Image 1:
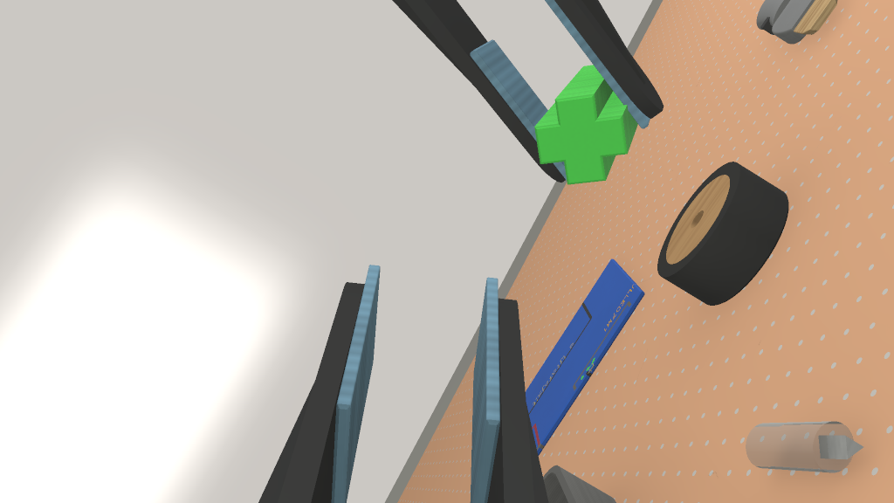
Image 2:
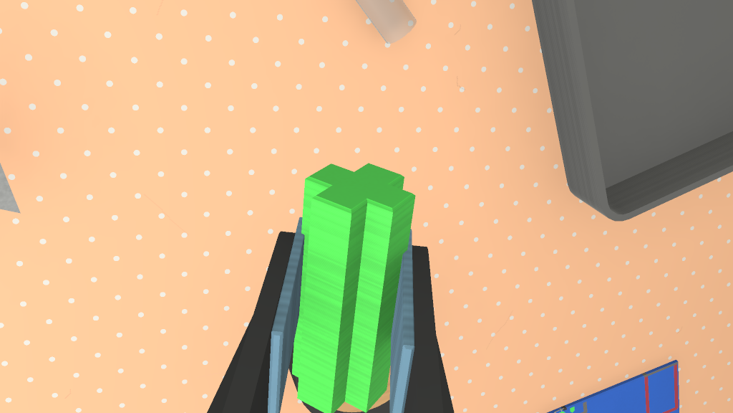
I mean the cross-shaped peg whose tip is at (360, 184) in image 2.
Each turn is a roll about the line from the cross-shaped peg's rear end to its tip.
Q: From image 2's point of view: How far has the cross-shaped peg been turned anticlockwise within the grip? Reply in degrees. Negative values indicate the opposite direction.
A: -29
